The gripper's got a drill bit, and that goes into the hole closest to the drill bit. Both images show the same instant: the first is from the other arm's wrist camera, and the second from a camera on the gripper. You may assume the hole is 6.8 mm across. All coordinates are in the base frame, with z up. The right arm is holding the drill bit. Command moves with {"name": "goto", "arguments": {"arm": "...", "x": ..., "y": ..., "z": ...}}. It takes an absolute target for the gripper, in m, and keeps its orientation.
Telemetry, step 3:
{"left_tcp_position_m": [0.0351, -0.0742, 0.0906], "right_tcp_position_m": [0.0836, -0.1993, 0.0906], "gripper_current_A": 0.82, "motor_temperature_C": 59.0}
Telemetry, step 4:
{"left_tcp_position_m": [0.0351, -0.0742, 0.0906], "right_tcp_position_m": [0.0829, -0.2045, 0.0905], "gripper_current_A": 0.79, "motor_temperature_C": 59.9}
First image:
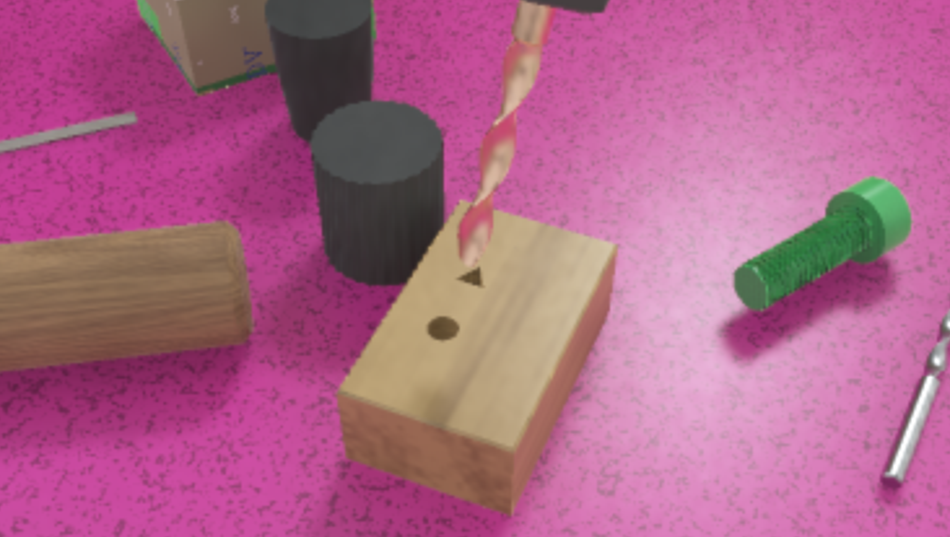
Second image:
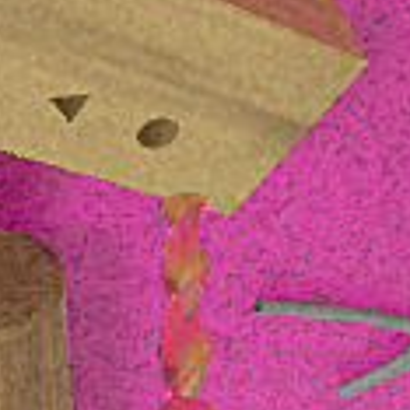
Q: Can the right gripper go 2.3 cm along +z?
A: {"name": "goto", "arguments": {"arm": "right", "x": 0.0829, "y": -0.2045, "z": 0.1135}}
